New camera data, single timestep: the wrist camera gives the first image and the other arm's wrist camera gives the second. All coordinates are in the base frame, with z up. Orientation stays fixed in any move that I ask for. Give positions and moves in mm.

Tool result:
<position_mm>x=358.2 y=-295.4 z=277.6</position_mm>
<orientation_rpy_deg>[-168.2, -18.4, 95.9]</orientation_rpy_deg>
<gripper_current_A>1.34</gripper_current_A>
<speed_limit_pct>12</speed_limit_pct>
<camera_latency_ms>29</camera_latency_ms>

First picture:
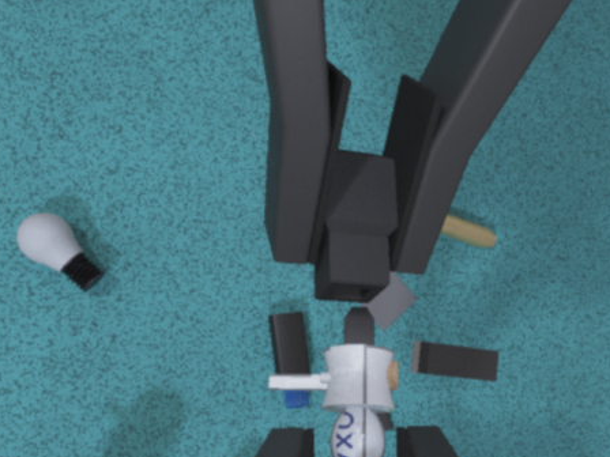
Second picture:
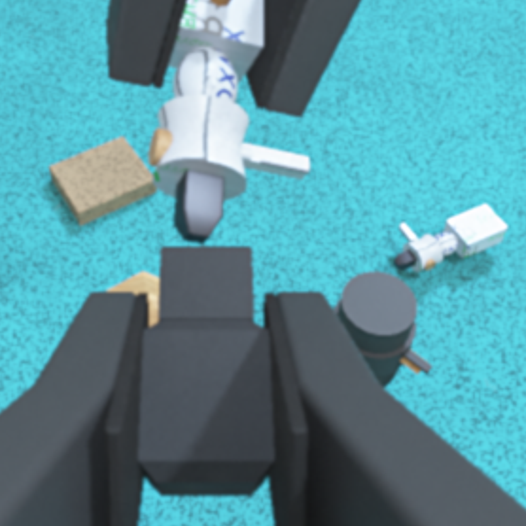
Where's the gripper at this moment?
x=358.2 y=-295.4 z=277.6
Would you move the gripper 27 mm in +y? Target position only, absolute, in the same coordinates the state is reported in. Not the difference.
x=358.2 y=-268.4 z=277.6
